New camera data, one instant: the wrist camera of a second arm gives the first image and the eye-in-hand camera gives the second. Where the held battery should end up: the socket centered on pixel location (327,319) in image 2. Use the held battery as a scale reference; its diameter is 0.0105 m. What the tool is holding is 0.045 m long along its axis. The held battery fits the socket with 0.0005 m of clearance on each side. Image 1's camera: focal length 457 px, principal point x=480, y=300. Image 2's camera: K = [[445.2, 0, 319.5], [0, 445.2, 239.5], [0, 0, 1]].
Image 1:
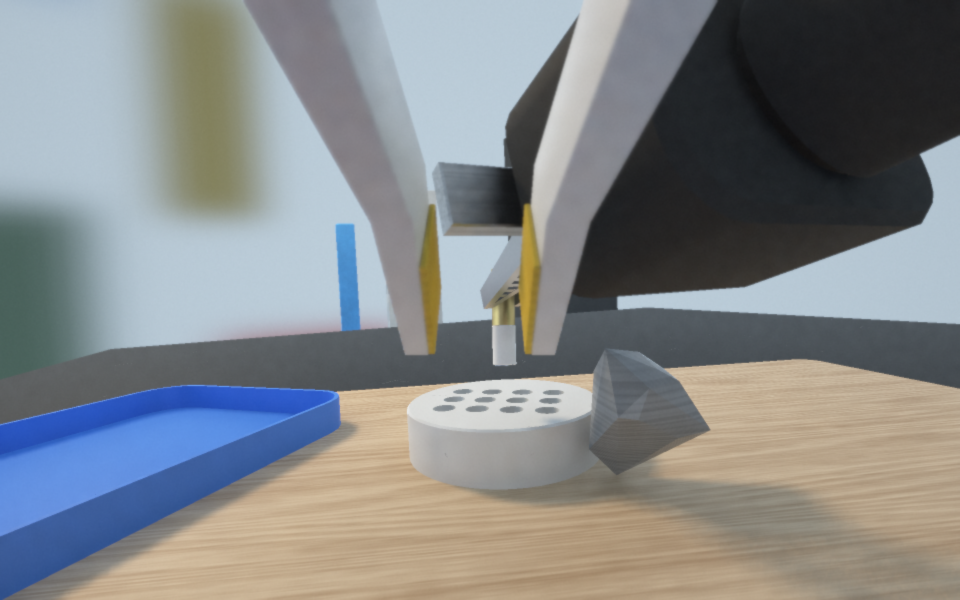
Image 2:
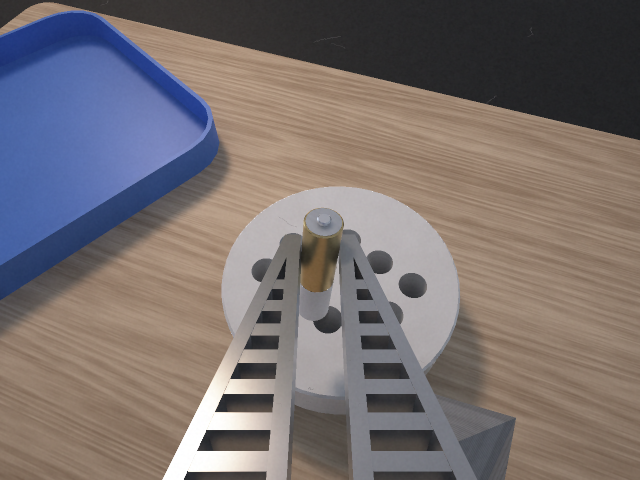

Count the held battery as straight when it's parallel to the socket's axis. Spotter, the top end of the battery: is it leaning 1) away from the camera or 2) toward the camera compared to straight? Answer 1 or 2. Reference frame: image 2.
1
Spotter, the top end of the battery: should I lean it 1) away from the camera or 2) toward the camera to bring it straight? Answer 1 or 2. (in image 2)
2
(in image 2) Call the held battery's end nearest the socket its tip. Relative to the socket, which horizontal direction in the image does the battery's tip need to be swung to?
Right
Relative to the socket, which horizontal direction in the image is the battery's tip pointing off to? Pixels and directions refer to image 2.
Left
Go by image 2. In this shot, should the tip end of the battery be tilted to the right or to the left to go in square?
It should be tilted to the right.
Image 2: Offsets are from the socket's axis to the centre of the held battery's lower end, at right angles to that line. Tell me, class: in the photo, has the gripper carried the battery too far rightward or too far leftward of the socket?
It has carried it too far leftward.
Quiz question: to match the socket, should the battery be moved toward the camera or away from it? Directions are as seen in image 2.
Away from it
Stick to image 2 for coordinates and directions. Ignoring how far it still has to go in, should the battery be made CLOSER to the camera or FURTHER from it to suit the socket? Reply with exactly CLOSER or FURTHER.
FURTHER
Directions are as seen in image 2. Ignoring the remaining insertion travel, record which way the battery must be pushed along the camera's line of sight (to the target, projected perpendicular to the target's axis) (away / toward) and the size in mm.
Away, 5 mm
